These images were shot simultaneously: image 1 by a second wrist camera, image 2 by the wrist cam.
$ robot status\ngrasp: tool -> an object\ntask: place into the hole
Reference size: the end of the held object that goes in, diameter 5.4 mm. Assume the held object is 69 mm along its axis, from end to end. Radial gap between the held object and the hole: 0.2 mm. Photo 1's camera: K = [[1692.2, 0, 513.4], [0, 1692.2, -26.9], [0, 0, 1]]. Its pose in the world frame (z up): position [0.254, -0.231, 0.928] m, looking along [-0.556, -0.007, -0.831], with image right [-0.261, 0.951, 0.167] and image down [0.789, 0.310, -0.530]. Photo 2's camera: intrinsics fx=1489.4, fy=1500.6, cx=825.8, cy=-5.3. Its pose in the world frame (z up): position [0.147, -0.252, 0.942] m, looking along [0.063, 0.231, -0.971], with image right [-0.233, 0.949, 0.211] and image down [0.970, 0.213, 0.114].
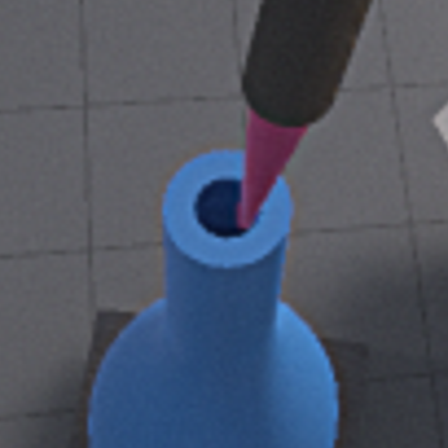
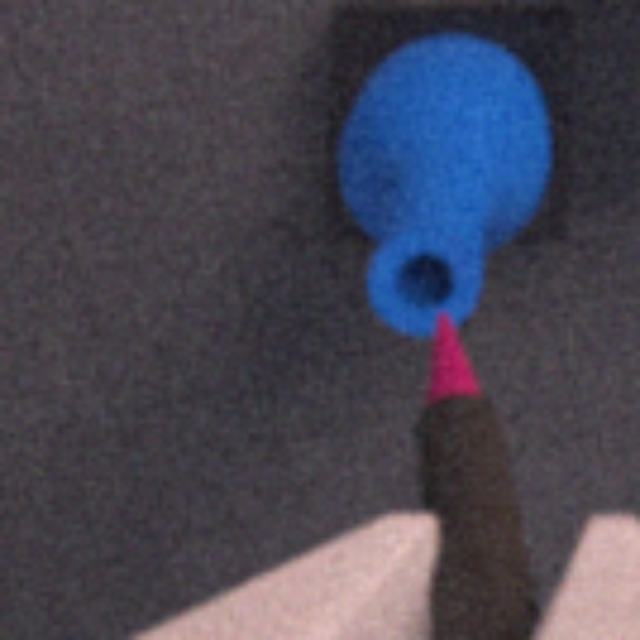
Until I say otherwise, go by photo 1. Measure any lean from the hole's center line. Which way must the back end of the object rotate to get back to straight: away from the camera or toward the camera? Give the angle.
Away from the camera, 2°

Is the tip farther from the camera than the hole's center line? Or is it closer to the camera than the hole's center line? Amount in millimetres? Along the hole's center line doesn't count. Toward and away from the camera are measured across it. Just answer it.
closer, 2.9 mm

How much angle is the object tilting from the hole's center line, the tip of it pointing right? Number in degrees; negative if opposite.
-5
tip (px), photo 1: (245,223)
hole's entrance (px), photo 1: (227,207)
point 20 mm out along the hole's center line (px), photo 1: (234,101)
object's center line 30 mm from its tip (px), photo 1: (295,66)
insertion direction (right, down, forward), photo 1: [-0.17, 0.53, 0.83]
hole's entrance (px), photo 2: (425,281)
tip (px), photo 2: (442,317)
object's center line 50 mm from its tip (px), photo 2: (478,570)
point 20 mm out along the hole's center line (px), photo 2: (413,348)
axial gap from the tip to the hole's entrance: 3.4 mm
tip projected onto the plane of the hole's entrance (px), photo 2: (443,307)
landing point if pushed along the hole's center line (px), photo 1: (244,239)
